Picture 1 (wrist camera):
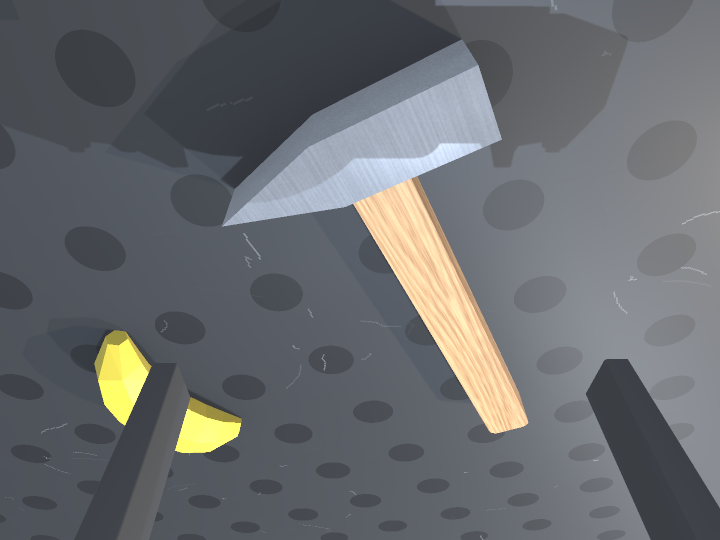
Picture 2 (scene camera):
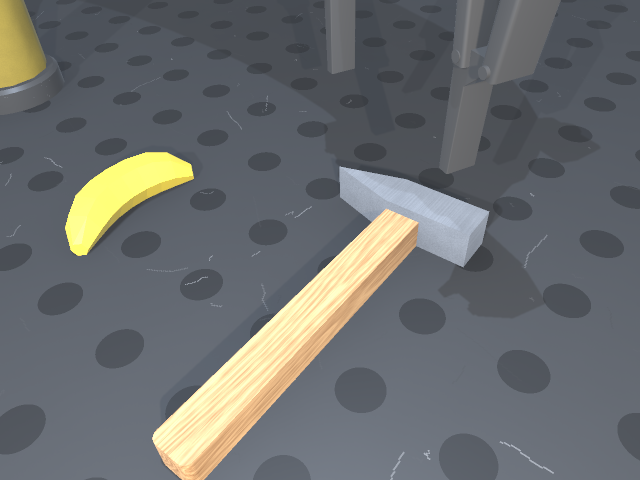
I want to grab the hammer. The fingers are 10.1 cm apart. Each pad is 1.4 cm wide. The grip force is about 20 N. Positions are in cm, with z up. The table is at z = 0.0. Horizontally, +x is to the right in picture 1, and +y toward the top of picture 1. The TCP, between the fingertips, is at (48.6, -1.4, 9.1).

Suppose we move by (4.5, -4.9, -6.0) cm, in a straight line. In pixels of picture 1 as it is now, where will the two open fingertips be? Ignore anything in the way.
(363, 329) and (608, 327)

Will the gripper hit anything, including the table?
No
